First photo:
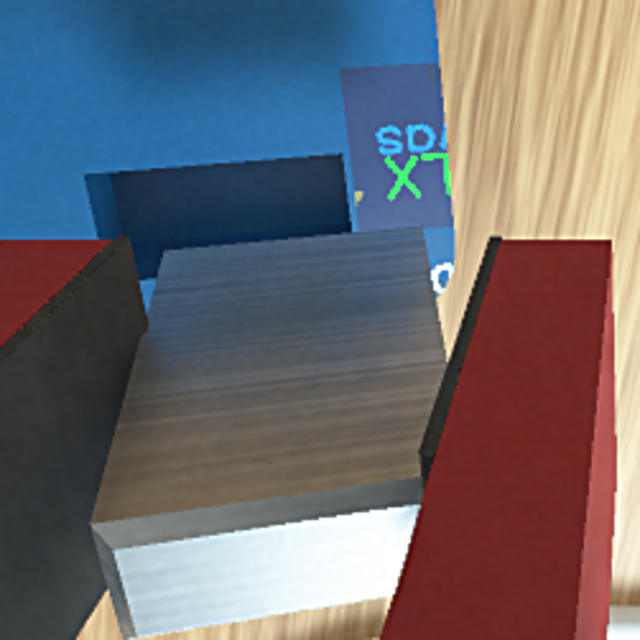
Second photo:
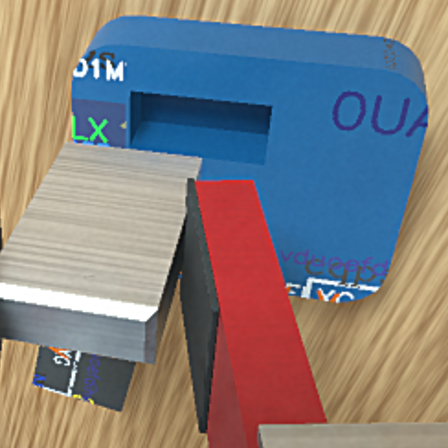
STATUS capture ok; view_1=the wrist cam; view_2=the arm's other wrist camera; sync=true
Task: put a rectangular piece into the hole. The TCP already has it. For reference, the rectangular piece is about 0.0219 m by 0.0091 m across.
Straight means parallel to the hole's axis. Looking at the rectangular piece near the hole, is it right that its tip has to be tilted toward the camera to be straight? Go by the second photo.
Yes
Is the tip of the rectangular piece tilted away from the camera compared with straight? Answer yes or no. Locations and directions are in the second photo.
yes
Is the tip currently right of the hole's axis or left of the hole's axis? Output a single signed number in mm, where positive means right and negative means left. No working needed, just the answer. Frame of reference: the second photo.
-7.8
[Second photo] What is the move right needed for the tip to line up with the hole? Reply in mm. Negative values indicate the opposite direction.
7.8
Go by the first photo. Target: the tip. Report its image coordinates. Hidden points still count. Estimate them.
(303, 278)
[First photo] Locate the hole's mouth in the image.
(225, 218)
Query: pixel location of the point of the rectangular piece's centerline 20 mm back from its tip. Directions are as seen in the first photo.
(300, 395)
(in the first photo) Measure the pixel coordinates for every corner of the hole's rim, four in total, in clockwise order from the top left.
(83, 174), (342, 153), (355, 258), (108, 283)
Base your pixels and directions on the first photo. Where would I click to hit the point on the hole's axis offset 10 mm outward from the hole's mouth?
(217, 256)
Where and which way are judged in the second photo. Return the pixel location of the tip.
(133, 171)
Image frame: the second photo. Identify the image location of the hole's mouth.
(197, 128)
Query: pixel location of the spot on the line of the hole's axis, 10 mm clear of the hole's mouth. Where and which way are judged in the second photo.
(188, 157)
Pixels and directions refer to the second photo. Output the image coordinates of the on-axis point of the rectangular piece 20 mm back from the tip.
(104, 239)
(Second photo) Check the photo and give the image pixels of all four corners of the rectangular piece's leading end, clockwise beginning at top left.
(75, 145), (195, 160), (192, 196), (75, 181)
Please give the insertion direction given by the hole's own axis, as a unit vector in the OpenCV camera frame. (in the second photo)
[0.24, -0.60, 0.76]
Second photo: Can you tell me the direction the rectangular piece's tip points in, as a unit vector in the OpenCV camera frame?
[0.24, -0.56, 0.79]
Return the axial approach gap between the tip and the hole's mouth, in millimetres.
16.6
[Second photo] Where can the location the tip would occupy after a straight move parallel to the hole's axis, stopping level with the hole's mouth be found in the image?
(153, 121)
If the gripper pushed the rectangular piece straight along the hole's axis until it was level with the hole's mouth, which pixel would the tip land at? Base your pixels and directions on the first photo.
(306, 213)
